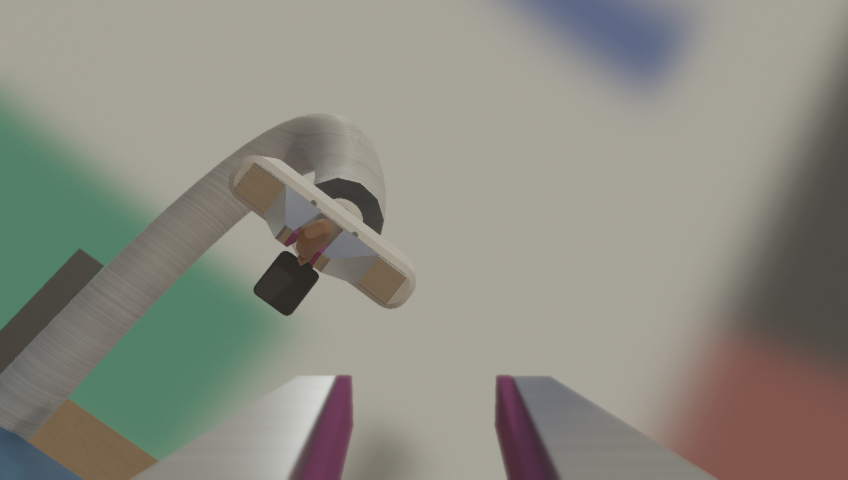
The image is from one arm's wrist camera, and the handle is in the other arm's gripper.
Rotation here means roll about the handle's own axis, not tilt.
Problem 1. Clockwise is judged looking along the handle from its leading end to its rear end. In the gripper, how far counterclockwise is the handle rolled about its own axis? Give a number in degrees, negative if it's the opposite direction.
-25.7
